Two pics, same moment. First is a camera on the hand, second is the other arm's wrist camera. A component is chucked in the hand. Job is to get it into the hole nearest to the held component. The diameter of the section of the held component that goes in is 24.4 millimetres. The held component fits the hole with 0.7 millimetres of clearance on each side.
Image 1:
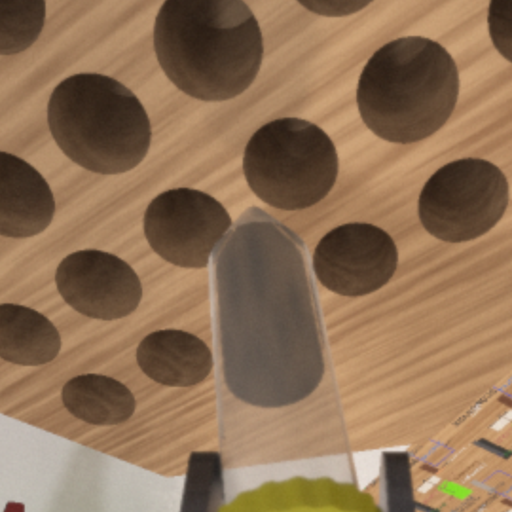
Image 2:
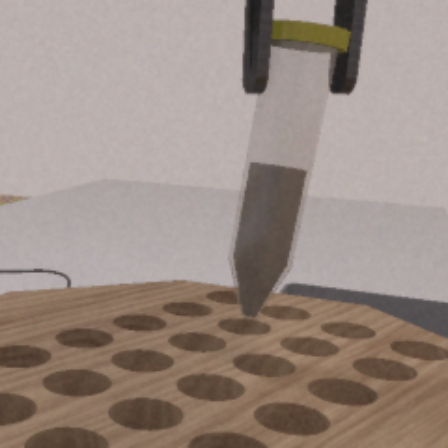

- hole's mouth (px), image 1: (290, 166)
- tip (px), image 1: (253, 217)
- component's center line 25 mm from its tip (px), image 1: (261, 276)
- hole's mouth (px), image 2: (264, 364)
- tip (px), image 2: (248, 316)
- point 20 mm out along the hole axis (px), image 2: (269, 318)
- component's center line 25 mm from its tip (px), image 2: (261, 254)
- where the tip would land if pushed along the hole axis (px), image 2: (243, 367)
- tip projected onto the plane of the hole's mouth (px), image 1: (254, 173)
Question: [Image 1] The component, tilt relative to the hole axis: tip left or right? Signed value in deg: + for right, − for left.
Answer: -5
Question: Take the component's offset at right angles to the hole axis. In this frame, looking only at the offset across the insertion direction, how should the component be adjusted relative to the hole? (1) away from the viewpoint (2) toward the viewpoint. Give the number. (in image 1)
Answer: 2
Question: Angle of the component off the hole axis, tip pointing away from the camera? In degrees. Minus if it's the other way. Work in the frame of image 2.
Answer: -2
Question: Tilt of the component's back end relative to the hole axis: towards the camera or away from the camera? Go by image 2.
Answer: away
